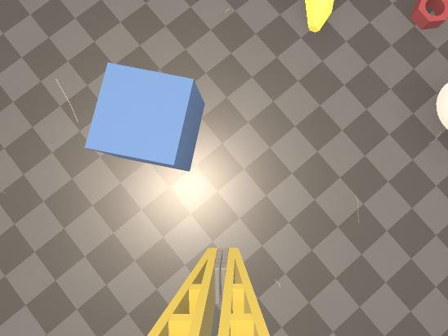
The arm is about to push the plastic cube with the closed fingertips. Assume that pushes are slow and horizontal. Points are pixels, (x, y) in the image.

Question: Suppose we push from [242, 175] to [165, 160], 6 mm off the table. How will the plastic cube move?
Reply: It slides, and turns clockwise by about 30° (seen from above).
